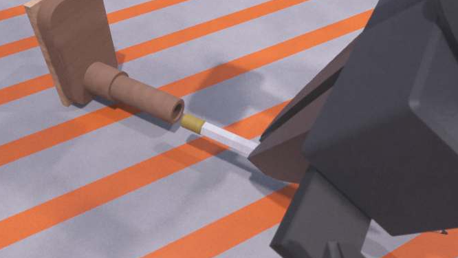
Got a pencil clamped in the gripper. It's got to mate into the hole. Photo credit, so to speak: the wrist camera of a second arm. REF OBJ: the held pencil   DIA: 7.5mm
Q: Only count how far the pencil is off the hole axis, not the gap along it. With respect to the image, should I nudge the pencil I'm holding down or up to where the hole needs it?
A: up

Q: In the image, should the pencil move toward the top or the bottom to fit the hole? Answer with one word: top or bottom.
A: top

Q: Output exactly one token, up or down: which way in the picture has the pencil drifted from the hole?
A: down

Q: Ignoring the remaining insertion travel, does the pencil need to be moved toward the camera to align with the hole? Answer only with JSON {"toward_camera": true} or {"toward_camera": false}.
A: {"toward_camera": false}

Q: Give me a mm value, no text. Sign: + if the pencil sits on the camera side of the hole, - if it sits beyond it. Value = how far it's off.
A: 10.2

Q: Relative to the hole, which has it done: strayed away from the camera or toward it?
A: toward
